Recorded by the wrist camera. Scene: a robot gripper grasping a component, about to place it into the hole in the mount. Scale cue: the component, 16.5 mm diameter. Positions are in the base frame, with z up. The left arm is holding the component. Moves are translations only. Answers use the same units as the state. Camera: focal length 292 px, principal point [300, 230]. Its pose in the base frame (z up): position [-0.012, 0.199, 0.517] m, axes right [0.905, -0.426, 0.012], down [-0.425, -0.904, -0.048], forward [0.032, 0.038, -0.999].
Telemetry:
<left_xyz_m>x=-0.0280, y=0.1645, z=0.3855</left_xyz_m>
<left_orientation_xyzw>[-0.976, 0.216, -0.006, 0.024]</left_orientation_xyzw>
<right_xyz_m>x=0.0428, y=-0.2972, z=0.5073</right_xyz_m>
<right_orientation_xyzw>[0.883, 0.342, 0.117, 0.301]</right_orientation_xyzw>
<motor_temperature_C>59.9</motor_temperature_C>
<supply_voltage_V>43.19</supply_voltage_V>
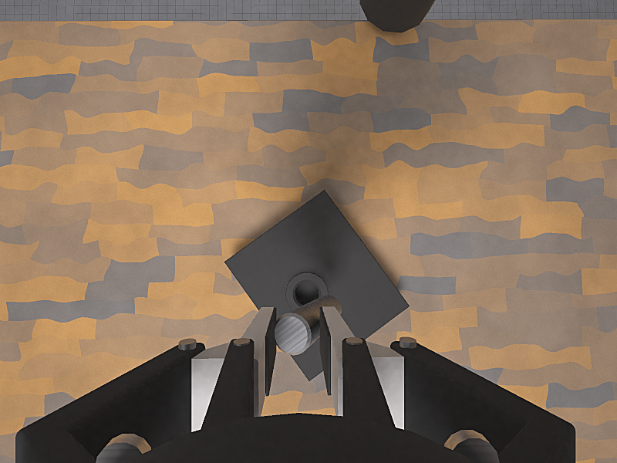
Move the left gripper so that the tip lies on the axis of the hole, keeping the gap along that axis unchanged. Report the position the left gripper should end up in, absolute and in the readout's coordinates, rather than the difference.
x=-0.0377, y=0.1720, z=0.3855
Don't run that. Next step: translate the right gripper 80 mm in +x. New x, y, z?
x=0.1228, y=-0.2972, z=0.5073
